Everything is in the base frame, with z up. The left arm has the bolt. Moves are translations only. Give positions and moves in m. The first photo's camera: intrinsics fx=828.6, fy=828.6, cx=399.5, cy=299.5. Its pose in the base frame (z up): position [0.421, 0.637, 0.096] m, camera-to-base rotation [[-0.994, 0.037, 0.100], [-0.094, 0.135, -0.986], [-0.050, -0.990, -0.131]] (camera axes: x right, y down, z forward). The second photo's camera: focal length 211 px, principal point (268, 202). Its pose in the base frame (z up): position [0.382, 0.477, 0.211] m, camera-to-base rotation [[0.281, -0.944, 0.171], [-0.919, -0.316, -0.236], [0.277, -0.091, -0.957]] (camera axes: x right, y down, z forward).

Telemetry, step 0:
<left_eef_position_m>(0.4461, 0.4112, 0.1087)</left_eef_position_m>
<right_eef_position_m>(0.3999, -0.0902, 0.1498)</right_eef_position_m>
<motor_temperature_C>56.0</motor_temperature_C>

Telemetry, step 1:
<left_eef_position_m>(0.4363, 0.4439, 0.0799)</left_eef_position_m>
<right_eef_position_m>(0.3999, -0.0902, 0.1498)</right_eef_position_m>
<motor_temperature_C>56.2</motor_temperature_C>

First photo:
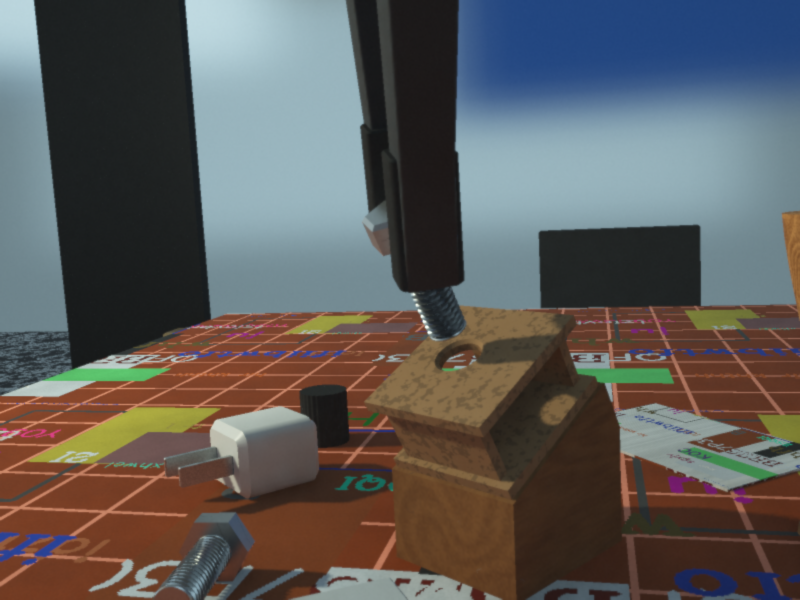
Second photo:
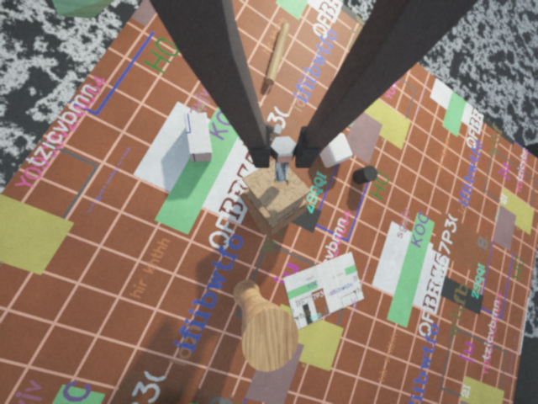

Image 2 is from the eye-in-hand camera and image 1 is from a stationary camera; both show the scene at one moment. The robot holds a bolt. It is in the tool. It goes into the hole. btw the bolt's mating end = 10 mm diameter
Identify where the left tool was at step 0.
(0.4461, 0.4112, 0.1087)
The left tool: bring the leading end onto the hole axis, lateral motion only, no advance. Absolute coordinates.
(0.4363, 0.4438, 0.0799)
